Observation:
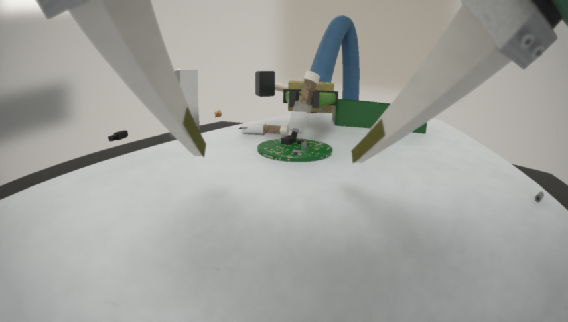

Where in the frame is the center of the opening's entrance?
(289, 136)
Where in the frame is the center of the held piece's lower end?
(293, 136)
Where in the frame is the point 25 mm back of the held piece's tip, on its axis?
(300, 115)
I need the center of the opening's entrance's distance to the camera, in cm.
26.1 cm
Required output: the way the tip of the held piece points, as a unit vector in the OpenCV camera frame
[-0.29, 0.93, 0.20]
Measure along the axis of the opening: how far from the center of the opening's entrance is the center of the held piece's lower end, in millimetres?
1.6 mm
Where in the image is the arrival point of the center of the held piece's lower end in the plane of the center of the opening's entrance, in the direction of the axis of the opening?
(293, 138)
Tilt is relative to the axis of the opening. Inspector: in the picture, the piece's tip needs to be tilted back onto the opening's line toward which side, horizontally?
Right
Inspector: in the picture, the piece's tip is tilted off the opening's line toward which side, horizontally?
Left
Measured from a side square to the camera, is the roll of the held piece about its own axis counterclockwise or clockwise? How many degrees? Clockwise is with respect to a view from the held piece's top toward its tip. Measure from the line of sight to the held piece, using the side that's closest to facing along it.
Hard to tell from this view: probably between 46.0° clockwise and 3.0° clockwise. I'd look again from closer, or from another side.
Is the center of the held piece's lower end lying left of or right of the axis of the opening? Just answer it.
Right
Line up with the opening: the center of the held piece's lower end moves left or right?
Left
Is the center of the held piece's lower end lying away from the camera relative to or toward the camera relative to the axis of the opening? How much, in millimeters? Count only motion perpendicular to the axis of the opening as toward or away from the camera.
Hard to tell from this view: probably between 15.0 mm toward and 9.0 mm away. I'd look again from closer, or from another side.
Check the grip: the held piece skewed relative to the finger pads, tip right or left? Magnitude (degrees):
Left, 14.8°
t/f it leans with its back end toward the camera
false
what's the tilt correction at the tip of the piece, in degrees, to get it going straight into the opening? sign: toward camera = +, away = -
-6.6°
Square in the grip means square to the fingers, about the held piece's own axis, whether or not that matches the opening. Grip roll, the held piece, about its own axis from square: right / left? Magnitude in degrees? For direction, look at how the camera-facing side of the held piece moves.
Unclear from this view: somewhere between 31.0° left and 12.0° right. A closer look or another angle would help.
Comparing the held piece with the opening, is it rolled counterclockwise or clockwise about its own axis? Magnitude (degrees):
Hard to tell from this view: somewhere between 12.0° clockwise and 31.0° counterclockwise. I'd look again from closer, or from another side.
